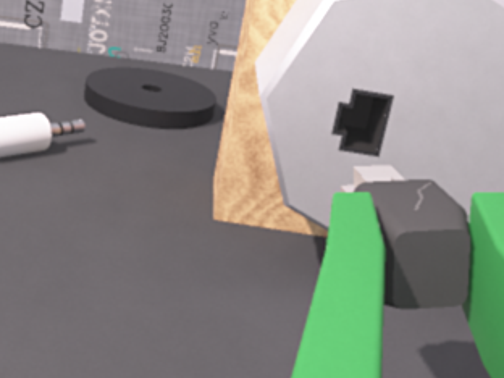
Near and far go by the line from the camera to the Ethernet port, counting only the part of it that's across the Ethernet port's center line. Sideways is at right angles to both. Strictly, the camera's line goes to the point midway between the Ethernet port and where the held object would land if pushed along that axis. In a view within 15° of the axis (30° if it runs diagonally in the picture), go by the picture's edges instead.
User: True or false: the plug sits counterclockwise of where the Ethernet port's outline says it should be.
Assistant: True.
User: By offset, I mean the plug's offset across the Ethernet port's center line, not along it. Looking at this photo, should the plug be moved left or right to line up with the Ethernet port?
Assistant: It should be moved right.
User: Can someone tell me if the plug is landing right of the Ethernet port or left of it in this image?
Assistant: It's landing left of it.
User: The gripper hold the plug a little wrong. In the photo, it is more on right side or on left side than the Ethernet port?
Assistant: Left side
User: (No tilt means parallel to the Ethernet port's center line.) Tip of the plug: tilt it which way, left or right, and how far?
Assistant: 7.5° to the right
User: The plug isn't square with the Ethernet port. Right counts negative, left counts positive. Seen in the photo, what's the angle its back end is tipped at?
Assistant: -7.5°
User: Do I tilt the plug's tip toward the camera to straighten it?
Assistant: Yes.
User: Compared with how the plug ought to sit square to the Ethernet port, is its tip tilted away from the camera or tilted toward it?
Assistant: Away from the camera
